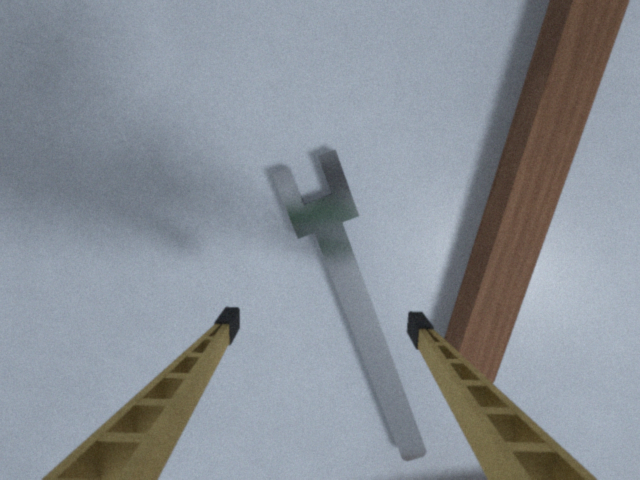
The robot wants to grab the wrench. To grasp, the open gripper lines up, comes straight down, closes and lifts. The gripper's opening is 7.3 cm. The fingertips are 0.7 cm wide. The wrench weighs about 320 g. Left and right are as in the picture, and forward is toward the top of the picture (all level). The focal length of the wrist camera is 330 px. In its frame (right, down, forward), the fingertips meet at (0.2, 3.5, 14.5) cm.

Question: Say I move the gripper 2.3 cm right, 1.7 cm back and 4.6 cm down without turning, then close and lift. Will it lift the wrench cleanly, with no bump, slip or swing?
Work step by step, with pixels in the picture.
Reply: Open fingertips: (300, 311) and (425, 314)
Their height above the table: 1.6 cm
Way in: clear.
Between the pads: nothing. They close 0.6 cm short of it.
Answer: No

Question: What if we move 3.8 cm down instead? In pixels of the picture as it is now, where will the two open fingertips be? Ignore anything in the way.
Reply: (256, 288) and (389, 291)

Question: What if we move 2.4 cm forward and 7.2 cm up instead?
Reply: (151, 357) and (500, 365)

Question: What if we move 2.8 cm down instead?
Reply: (253, 295) and (393, 298)
